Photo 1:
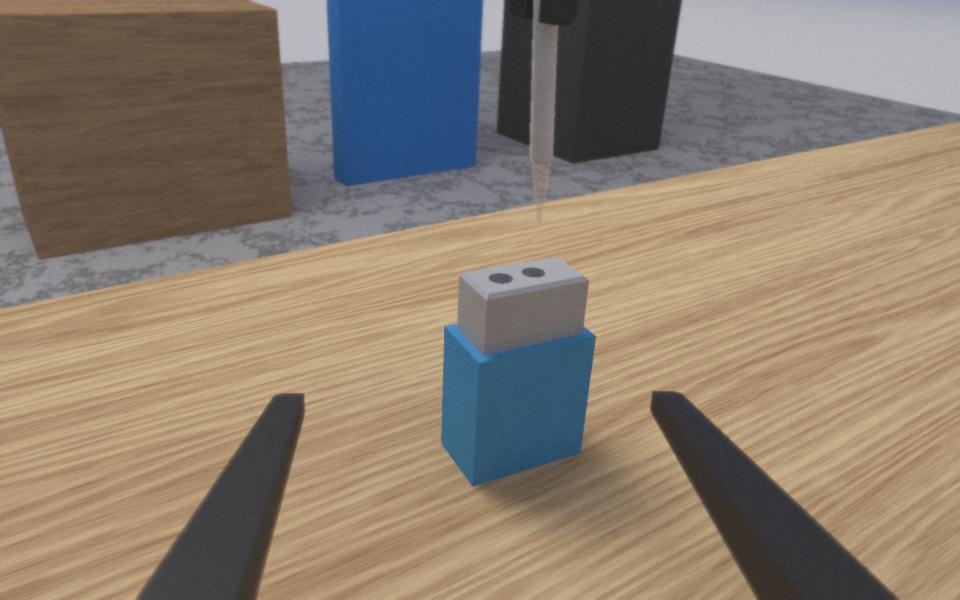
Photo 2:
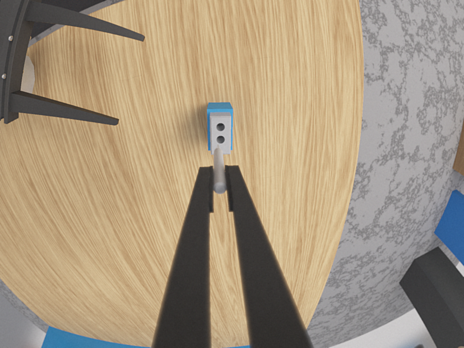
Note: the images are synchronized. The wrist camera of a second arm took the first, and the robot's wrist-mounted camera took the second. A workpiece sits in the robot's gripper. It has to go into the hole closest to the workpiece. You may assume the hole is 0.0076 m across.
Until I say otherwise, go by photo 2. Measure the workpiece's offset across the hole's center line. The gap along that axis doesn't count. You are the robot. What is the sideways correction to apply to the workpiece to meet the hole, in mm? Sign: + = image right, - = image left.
+2.6 mm
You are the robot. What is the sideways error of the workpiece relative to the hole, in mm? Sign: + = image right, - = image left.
-2.6 mm
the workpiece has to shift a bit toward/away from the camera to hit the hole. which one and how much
away, 1.4 mm
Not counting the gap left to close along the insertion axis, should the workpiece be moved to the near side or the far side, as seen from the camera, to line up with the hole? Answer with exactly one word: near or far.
far
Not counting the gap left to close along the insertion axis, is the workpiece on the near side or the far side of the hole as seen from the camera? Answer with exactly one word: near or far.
near
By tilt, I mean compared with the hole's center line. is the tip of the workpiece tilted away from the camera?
yes
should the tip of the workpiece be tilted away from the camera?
no
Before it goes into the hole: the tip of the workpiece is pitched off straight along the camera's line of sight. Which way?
Away from the lens
